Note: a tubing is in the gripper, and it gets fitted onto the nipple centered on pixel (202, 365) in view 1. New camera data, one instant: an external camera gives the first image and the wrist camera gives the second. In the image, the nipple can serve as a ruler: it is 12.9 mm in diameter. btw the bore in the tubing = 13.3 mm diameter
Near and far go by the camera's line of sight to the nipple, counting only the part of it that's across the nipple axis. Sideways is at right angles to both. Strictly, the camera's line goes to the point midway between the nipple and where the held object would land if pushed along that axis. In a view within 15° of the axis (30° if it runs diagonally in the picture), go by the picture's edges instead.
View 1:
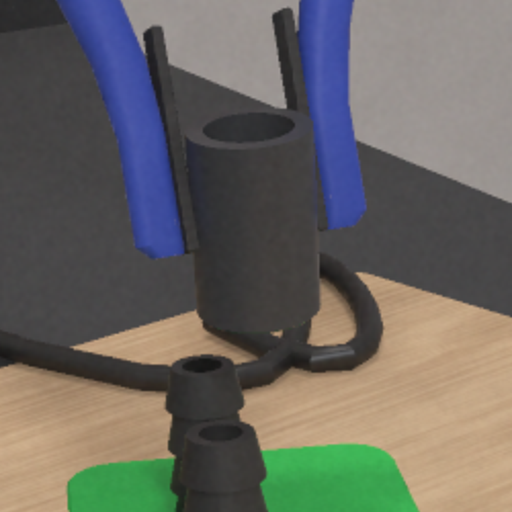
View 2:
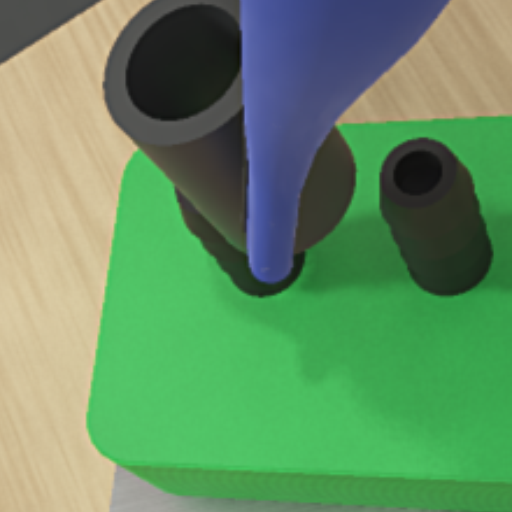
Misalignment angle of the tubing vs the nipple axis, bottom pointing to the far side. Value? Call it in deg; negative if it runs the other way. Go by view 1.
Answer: 5.3
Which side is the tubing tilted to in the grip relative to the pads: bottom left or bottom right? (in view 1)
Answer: right
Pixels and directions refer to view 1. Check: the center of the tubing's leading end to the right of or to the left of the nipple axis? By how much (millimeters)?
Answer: right, 9.1 mm
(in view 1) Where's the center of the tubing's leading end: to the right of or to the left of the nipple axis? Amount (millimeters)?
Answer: right, 9.1 mm
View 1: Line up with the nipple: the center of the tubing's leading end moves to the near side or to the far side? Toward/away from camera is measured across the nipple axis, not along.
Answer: far side
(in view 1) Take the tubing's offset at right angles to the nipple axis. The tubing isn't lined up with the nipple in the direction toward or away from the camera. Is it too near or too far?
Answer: Too near
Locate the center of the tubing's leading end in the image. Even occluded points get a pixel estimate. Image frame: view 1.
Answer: (258, 308)
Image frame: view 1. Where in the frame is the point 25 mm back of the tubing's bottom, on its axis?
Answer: (249, 151)
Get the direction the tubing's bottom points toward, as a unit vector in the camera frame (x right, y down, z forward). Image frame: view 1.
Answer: [0.09, 0.90, 0.42]
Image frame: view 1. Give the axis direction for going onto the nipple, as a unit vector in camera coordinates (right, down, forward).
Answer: [0.08, 0.94, 0.33]
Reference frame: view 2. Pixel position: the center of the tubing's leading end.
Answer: (284, 188)
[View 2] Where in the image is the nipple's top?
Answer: (417, 172)
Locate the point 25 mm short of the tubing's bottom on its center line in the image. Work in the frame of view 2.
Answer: (198, 80)
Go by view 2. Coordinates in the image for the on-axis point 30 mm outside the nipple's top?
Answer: (370, 46)
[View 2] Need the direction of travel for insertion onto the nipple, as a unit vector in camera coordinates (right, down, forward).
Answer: [0.31, 0.27, 0.91]
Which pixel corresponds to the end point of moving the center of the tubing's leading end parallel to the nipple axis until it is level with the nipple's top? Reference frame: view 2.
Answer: (311, 232)
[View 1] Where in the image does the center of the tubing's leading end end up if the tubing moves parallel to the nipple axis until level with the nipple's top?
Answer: (262, 390)
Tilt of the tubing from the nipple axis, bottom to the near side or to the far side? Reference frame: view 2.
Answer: near side
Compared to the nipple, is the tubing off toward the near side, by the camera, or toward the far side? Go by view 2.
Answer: Toward the near side, 0.6 mm.
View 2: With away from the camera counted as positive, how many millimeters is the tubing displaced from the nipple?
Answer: -0.6 mm
